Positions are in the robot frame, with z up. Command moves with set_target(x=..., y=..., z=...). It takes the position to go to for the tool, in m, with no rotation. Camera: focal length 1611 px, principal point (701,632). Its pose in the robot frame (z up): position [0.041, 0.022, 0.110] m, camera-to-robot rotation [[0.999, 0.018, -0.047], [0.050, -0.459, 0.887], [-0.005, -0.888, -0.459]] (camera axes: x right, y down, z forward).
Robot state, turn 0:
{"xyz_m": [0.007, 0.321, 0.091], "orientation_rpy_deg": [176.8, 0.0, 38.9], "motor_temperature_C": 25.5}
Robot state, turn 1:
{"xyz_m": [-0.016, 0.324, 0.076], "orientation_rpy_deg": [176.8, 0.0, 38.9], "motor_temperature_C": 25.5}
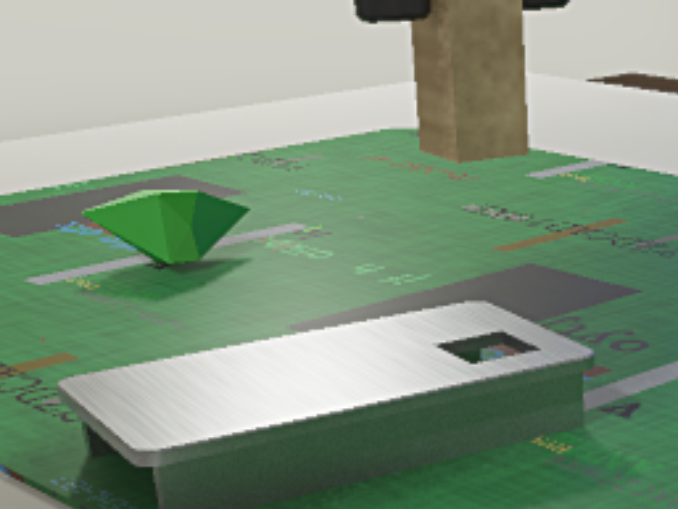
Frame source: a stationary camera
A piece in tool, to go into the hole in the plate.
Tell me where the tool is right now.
[-0.016, 0.324, 0.076]
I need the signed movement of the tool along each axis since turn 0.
[-0.023, 0.003, -0.015]
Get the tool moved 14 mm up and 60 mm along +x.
set_target(x=0.044, y=0.324, z=0.090)
